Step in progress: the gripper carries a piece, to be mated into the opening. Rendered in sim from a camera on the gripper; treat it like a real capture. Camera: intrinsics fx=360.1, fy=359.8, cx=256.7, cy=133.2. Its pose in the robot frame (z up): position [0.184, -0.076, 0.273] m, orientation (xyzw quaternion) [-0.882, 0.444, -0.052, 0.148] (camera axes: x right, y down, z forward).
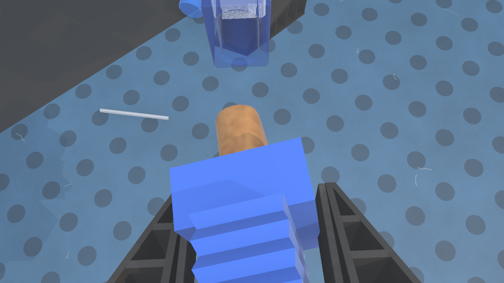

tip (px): [242, 130]
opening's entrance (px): [239, 40]
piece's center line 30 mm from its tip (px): [259, 233]
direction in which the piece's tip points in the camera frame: [-0.16, -0.83, 0.53]
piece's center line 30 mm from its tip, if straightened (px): [245, 240]
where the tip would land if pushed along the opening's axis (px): [240, 49]

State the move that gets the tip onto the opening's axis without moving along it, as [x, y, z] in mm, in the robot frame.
[0.1, 0.0, 4.9]

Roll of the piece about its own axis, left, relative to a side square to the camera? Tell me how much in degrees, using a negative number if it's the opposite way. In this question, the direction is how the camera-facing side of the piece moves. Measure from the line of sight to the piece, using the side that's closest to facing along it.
7.7

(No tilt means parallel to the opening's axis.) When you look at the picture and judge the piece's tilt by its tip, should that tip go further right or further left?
The tip should go further right.

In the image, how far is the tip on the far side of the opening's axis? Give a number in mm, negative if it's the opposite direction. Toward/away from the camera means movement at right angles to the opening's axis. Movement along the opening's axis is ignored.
4.9

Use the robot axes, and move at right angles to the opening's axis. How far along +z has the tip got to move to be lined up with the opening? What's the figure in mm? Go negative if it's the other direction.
4.9

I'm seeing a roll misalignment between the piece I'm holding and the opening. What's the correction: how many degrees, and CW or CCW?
9.4° CW

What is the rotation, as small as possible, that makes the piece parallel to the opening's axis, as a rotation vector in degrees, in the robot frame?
[8, -10, -7]

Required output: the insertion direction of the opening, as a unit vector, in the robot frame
[0.77, 0.63, -0.01]

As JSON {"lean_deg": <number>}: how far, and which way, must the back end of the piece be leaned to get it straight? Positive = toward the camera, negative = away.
{"lean_deg": -13.8}

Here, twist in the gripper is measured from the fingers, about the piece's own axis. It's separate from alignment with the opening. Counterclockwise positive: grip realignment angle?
-10.3°
